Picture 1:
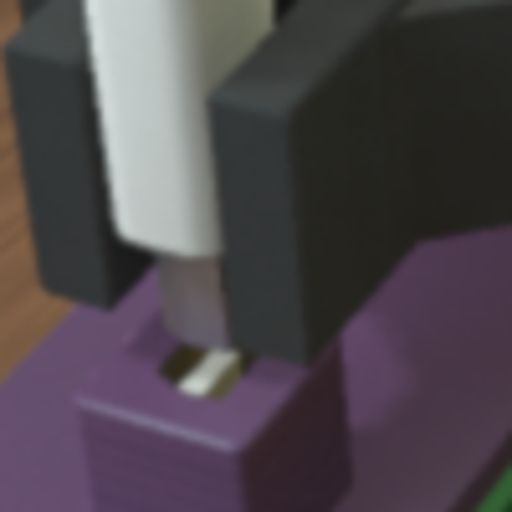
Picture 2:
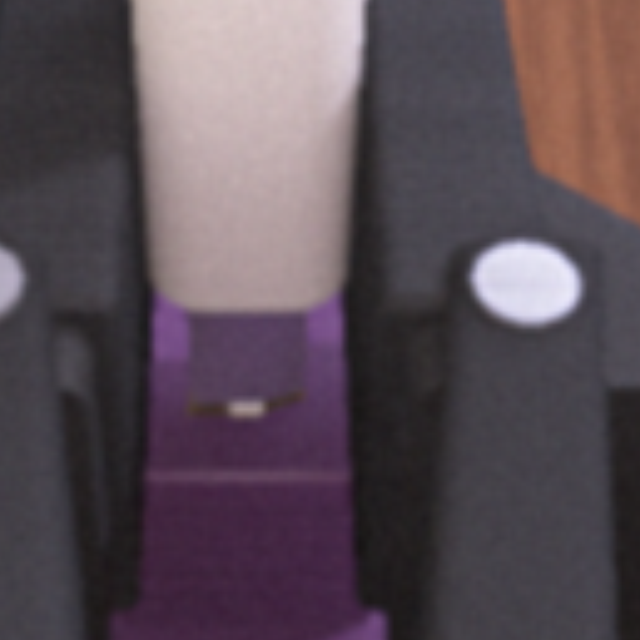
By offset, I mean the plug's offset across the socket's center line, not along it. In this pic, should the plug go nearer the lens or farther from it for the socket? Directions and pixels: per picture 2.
Farther
